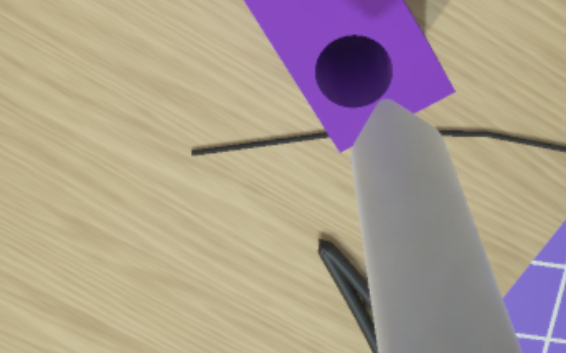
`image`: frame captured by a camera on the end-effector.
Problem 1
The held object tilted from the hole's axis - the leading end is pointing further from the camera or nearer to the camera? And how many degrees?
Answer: 7° nearer
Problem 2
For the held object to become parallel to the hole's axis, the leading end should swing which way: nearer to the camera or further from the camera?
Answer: further
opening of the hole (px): [353, 71]
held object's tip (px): [386, 108]
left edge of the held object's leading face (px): [376, 110]
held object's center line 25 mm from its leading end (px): [402, 173]
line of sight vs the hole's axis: 23°
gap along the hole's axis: 25.5 mm
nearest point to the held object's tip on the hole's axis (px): [362, 111]
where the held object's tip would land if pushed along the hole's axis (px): [374, 68]
